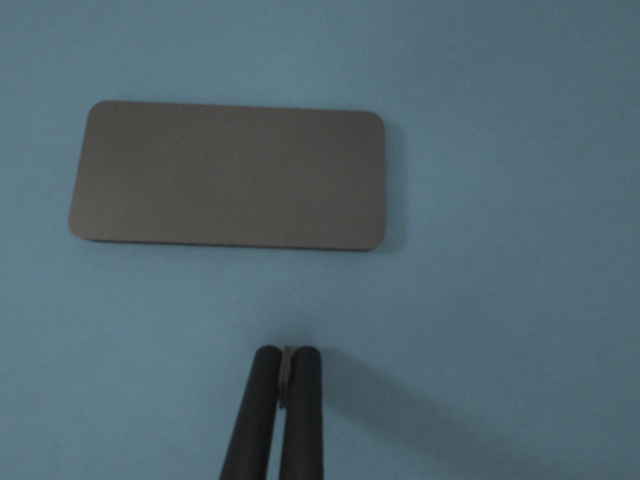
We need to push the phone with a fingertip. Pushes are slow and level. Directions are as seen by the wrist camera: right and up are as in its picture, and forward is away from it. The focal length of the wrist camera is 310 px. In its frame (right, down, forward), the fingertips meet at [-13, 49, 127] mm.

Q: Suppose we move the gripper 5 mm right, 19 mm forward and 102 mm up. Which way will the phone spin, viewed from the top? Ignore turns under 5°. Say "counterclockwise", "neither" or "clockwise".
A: counterclockwise
